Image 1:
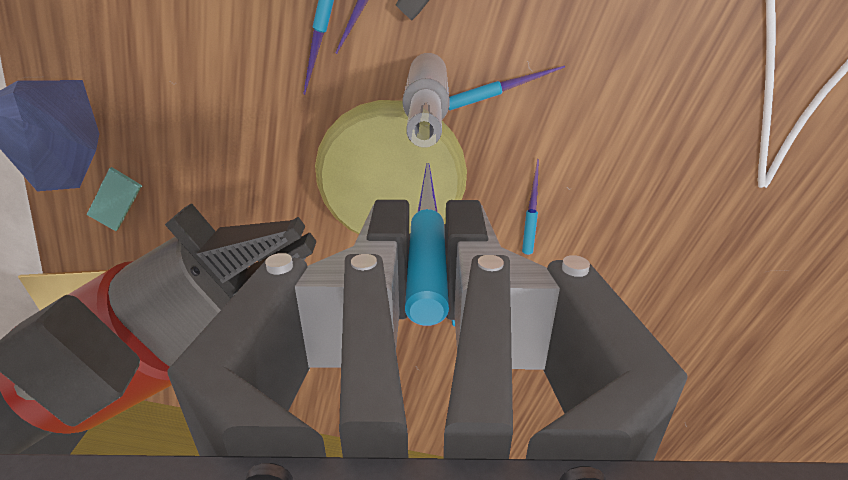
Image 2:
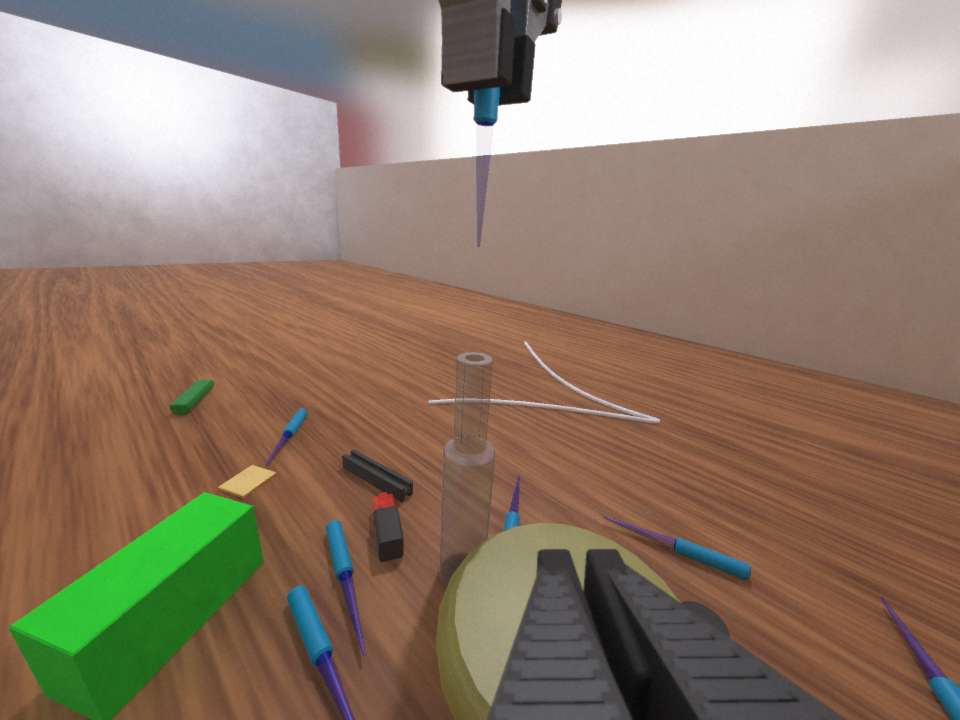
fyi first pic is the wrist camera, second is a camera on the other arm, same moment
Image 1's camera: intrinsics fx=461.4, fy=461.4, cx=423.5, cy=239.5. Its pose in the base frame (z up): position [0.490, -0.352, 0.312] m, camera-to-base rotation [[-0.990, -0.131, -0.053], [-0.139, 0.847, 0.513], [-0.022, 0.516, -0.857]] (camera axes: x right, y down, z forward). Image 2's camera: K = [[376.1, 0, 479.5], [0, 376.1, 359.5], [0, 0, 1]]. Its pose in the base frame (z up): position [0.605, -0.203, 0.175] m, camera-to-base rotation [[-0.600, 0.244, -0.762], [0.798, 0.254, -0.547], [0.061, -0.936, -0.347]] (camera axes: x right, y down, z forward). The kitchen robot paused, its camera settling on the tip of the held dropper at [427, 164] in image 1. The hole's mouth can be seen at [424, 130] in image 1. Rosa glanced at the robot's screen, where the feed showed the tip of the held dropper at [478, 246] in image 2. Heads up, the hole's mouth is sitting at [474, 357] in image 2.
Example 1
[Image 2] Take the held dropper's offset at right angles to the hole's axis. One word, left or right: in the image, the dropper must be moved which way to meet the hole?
right
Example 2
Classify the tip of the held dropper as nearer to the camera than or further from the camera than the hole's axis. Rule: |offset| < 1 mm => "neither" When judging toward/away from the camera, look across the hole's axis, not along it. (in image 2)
Further
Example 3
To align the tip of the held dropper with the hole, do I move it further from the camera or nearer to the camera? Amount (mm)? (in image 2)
3.2 mm nearer
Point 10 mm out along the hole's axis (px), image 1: [423, 138]
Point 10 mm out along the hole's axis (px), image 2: [476, 335]
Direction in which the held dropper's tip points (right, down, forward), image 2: [-0.06, 0.94, 0.33]
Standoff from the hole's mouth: 44.5 mm
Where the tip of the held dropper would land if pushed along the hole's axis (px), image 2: [472, 355]
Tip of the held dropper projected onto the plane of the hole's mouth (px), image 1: [429, 124]
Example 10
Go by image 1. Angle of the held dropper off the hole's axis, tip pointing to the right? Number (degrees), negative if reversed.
-1
